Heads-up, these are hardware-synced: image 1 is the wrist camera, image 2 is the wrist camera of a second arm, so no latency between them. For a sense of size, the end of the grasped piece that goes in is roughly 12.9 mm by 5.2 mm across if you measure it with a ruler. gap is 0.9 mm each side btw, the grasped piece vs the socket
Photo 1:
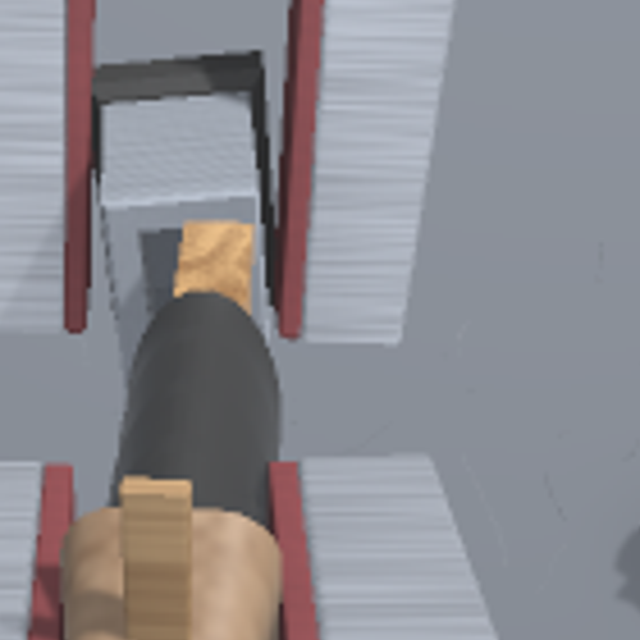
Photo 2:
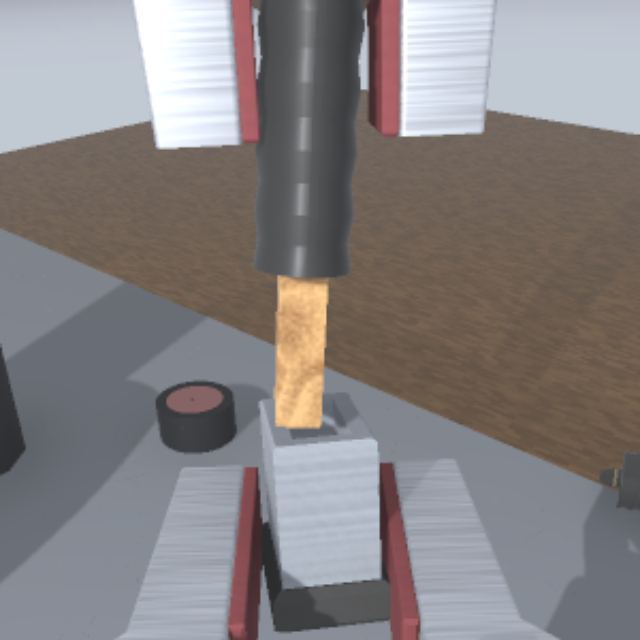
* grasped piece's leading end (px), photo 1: (219, 291)

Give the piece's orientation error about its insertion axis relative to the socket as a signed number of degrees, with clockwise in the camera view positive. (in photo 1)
5°

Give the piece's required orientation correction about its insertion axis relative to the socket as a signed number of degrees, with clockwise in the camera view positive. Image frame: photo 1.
-5°
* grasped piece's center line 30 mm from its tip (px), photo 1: (190, 535)
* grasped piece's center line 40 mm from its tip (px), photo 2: (310, 40)
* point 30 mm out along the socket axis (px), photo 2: (299, 156)
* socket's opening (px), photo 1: (191, 310)
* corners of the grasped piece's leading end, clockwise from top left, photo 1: (187, 221), (251, 223), (249, 357), (188, 355)

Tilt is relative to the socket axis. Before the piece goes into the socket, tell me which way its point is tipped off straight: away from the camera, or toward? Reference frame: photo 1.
Toward

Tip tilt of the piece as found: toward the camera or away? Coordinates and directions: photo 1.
As found, the tip is tilted 2° toward the camera.
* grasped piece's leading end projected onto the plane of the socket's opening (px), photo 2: (297, 424)
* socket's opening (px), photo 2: (313, 417)
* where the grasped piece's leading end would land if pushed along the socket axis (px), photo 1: (218, 282)

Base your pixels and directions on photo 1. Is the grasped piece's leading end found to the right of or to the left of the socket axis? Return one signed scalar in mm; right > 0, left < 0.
+2.3

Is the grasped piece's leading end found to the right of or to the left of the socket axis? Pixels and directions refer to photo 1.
right

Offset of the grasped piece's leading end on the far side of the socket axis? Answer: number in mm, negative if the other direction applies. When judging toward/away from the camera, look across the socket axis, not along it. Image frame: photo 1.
-2.4
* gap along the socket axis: 1.4 mm

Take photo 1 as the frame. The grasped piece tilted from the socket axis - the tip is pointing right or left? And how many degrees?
right, 6°

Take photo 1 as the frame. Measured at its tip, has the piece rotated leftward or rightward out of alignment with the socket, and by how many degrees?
Rightward, 6°
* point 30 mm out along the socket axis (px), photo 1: (201, 537)
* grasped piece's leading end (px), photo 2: (296, 413)

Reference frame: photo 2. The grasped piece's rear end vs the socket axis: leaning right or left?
right

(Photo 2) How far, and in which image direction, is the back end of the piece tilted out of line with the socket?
6° to the right
